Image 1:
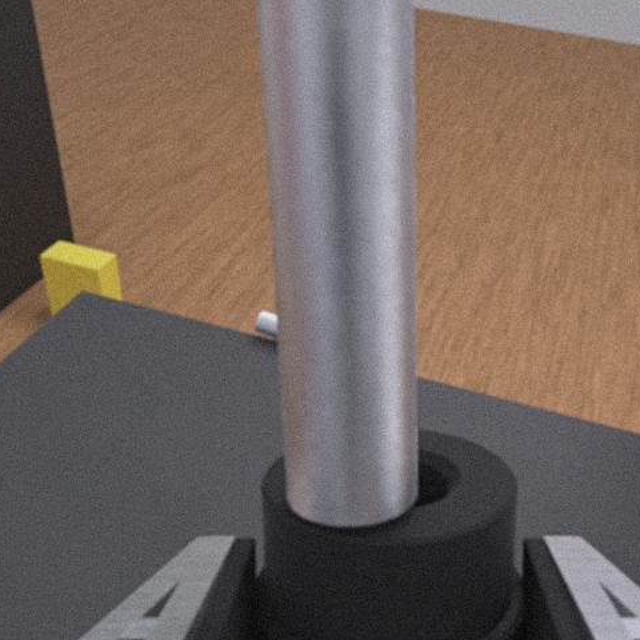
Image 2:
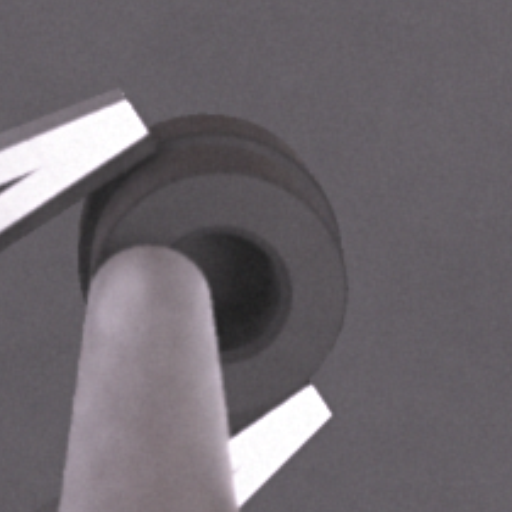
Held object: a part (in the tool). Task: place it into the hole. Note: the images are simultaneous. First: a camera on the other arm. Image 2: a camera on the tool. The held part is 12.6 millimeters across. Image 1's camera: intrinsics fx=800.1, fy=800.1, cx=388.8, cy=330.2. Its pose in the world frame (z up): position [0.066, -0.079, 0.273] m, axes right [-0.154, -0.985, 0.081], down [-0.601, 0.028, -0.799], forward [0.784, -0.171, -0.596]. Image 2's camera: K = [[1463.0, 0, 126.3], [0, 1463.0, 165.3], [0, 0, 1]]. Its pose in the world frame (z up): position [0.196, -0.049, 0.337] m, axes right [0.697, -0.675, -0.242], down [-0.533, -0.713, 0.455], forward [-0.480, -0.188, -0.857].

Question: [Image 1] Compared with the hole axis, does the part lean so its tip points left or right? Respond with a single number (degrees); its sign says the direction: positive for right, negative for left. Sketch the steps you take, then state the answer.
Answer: Tip at [352, 491]
30 mm back along its center line: [341, 179]
If it were straight, that would be at [348, 178]
The difference has a component of 6.4 px left
At about 11.59 px/mm, that's 6.4 / 11.59 = 0.6 mm
Its back end leans asin(0.6 / 30) = 1° that way, so its tip points right
Answer: 1

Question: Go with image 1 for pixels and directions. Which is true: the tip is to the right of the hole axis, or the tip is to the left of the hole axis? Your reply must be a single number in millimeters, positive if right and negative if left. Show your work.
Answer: Tip at [352, 491], hole at [389, 475]
Gap along the axis ≈ 1.3 mm
Pushed straight in, it lands at [352, 504]
Its miss has a component of 36.6 px left
Scale that way ≈ 9.87 px/mm
Offset = 36.6 / 9.87 = 3.7 mm
Answer: -3.7

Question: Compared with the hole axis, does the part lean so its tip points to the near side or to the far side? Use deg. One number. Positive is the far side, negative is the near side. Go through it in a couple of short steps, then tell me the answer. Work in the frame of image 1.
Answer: If it were straight, the part would be seen about 63° from end-on
It's seen about 61° from end-on
Its back end leans 63 - 61 = 2° to the near side, so its tip points to the far side
Answer: 2

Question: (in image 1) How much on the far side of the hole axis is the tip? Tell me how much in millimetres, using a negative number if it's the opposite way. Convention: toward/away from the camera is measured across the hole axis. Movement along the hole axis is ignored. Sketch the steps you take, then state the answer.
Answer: Image 1: tip at [352, 491], hole at [389, 475]
Image 2: tip at [149, 304], hole at [219, 295]
Let g be the gap along the axis, d the offset away from image 1's camera, and s the offset to the right in image 1
s ≈ -3.7 mm
In image 1 it looks -1.6 mm out along the axis: 0.9 g + 0.44 d + 0.01 s = -1.6
In image 2 it looks -7.2 mm across the axis (right is positive): 0.95 d + 0.32 s = -7.2
Solving: g = 1.4 mm, d = -6.3 mm
Answer: -6.3
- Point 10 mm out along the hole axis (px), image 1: [389, 385]
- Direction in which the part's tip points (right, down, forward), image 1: [0.02, 0.95, 0.30]
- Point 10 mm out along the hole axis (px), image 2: [228, 326]
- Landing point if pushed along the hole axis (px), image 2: [148, 300]
